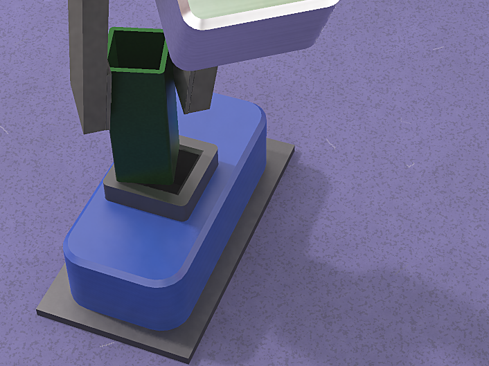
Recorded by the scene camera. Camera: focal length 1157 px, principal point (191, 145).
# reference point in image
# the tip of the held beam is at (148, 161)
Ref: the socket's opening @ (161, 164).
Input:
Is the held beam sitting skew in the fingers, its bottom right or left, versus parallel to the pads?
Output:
Right
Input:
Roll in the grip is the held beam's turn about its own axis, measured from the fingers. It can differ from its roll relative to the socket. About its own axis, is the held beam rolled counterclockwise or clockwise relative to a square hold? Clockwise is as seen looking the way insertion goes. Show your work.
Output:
Across its bottom, its midline runs from (119, 159) to (176, 163)
Square in the fingers, that would run from (120, 168) to (175, 154)
So it's rolled about 22° clockwise
Answer: Clockwise
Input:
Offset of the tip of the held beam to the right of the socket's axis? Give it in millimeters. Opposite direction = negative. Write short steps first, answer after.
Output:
Bottom at (148, 161), socket at (161, 164)
Gap along the axis ≈ 1.3 mm
Pushed straight in, it lands at (148, 164)
Its miss has a component of 12.5 px left
Scale that way ≈ 2.87 px/mm
Offset = 12.5 / 2.87 = 4.4 mm
Answer: -4.4
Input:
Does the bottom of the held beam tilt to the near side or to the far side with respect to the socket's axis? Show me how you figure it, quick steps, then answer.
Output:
If it were straight, the held beam would be seen about 45° from end-on
It's seen about 41° from end-on
Its tail end leans 45 - 41 = 4° to the near side, so its bottom points to the far side
Answer: Far side
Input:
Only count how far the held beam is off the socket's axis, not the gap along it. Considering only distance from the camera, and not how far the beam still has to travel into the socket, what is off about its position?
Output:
It is too far from the camera
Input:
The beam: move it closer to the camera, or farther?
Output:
Closer
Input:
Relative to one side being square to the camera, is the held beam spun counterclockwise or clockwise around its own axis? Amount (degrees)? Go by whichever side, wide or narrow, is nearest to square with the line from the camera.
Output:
12° clockwise
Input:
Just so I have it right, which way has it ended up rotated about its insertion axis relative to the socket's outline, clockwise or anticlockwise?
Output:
Anticlockwise
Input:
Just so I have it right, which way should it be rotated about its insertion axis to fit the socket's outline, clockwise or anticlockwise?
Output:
Clockwise
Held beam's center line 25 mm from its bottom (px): (142, 112)
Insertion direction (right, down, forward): [0.04, 0.71, 0.70]
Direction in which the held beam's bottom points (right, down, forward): [0.04, 0.66, 0.75]
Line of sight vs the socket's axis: 44°
